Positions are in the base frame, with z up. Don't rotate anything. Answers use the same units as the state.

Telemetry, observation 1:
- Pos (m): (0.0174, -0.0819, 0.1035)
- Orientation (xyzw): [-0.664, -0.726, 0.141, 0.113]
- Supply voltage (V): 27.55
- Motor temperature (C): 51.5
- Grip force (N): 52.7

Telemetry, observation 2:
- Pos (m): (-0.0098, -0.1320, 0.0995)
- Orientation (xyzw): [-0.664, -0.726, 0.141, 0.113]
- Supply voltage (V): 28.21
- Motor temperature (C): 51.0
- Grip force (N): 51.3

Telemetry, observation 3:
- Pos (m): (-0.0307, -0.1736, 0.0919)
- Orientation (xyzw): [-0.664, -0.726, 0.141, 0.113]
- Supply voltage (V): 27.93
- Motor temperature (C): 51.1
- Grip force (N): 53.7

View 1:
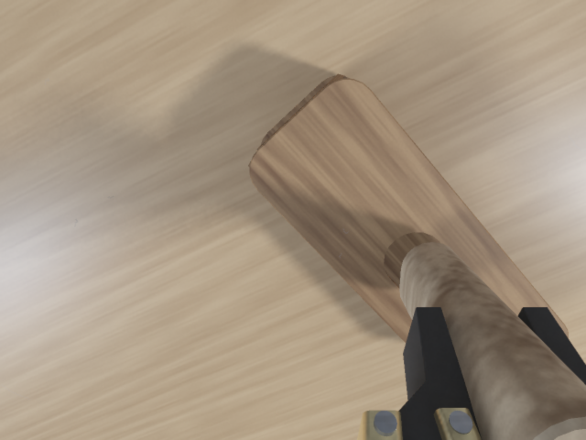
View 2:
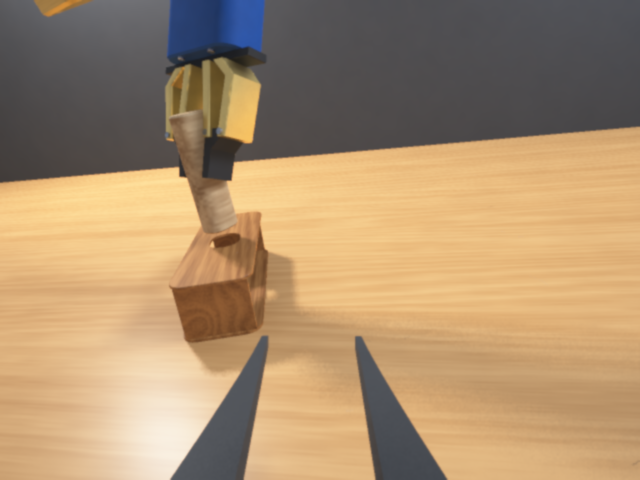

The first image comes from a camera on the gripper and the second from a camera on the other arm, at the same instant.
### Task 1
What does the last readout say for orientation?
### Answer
[-0.664, -0.726, 0.141, 0.113]

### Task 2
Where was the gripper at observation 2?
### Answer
(-0.0098, -0.1320, 0.0995)
